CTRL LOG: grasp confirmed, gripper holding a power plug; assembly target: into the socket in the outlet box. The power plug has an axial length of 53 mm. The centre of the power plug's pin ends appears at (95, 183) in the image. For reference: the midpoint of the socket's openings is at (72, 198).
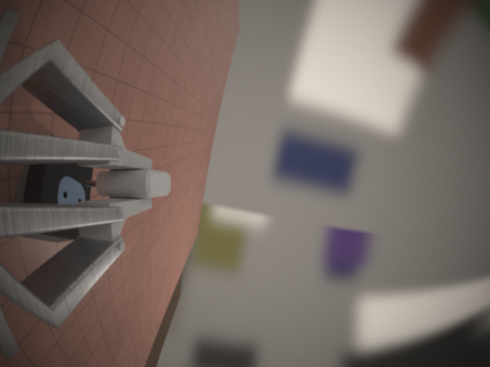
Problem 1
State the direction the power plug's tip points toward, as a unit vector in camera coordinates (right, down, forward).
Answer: [-1.00, 0.00, 0.00]
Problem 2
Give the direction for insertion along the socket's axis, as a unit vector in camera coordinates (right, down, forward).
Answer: [-0.99, 0.07, -0.14]
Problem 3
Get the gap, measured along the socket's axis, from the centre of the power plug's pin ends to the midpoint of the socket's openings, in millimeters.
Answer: 19.0 mm
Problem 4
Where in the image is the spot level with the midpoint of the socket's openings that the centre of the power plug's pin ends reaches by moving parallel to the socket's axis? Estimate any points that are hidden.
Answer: (74, 185)
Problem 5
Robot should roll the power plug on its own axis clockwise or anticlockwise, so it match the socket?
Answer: clockwise
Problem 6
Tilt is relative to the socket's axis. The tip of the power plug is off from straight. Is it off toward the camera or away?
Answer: away
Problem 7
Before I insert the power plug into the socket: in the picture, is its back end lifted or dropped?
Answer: Dropped
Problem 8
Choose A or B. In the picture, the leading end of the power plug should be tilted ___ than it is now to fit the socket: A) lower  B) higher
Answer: A
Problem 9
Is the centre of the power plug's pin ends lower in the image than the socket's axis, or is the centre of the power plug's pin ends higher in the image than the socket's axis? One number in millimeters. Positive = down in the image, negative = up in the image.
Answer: -9.1
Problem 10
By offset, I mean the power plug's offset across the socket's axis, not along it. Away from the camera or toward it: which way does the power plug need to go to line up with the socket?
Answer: toward
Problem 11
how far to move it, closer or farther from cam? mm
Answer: closer, 4.1 mm
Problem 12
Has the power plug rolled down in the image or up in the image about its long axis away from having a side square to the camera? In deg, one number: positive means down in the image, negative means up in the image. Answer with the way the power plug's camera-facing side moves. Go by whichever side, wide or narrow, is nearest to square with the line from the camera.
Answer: 0.0
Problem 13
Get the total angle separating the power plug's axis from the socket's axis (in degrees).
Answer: 9.2°
